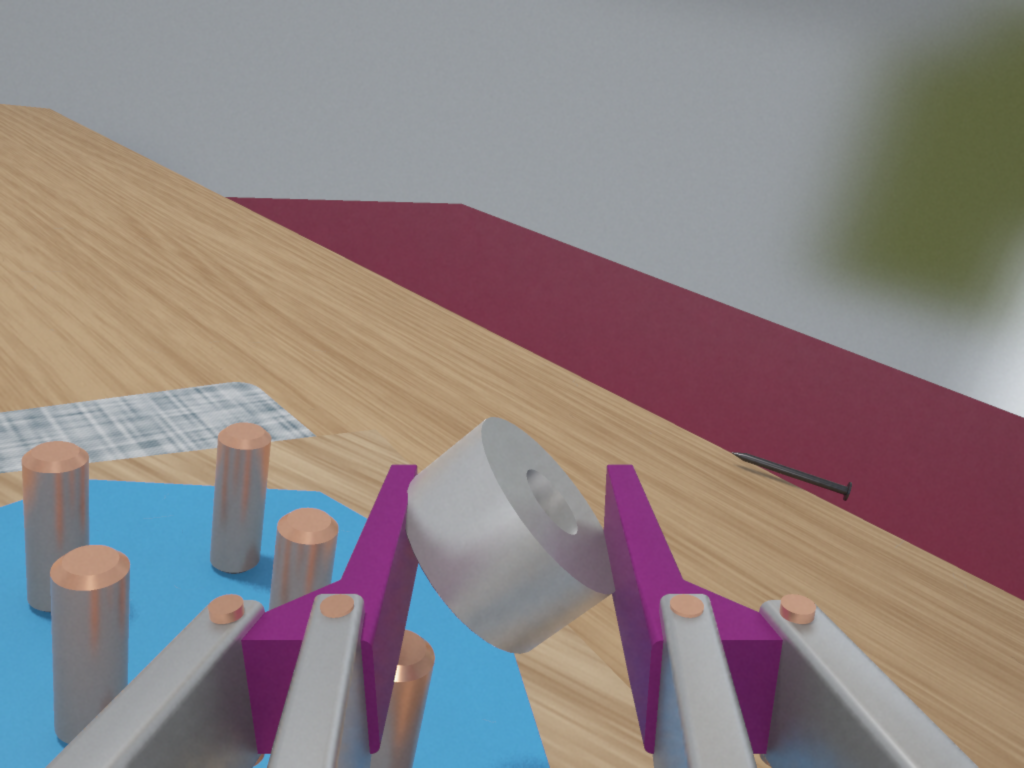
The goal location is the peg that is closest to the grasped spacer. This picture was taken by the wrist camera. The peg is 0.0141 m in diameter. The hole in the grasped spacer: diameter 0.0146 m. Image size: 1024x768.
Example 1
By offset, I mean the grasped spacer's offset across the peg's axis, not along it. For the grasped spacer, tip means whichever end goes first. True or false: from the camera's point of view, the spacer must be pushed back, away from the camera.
False
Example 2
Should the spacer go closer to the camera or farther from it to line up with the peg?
Closer
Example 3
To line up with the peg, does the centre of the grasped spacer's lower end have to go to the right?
no
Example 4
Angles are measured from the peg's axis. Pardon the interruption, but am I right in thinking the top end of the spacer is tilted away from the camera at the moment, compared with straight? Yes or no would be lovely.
Yes
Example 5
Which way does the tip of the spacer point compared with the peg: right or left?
Left
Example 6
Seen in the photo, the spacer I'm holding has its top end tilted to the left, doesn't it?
No
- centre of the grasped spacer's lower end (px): [473, 560]
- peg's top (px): [400, 646]
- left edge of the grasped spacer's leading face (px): [402, 491]
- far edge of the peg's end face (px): [404, 629]
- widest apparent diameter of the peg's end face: 52 px
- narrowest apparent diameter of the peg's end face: 36 px
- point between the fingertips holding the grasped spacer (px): [512, 508]
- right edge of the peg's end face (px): [426, 651]
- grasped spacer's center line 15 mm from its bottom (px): [532, 516]
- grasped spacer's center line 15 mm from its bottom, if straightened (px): [488, 493]
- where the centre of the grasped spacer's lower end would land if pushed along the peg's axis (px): [456, 637]
